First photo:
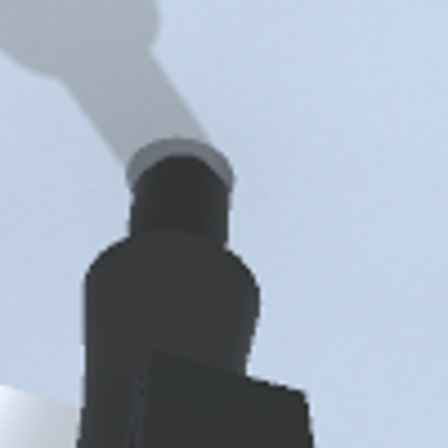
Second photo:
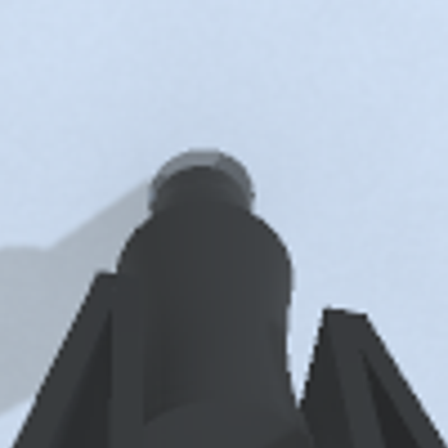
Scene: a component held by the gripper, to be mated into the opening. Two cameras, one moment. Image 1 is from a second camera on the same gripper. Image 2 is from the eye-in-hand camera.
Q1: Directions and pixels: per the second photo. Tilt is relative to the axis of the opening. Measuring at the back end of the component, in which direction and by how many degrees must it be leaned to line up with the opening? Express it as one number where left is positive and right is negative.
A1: -5°
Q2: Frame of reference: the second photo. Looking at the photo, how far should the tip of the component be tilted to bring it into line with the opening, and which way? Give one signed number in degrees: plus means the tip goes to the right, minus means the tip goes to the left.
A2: -5°
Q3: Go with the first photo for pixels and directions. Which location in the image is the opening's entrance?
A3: x=180, y=178
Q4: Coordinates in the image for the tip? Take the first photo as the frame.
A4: x=183, y=180
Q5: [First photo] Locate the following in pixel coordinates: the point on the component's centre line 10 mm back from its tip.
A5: x=174, y=265
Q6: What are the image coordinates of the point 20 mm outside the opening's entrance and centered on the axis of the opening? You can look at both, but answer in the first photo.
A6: x=161, y=380
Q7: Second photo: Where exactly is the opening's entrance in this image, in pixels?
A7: x=201, y=198
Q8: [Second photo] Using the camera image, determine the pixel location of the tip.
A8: x=199, y=198
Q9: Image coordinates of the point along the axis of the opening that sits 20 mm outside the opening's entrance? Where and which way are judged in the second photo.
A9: x=239, y=321
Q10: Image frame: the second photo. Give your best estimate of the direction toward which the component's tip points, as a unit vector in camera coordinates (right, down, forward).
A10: [-0.09, -0.27, 0.96]
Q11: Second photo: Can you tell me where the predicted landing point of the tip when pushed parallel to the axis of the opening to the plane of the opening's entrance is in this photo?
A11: x=198, y=196
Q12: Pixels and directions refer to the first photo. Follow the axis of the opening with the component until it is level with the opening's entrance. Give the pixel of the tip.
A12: x=183, y=177
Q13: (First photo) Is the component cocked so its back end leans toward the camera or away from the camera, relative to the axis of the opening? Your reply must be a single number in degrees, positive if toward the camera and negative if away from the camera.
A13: 6
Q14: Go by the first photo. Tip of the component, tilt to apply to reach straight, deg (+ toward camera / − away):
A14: 6°
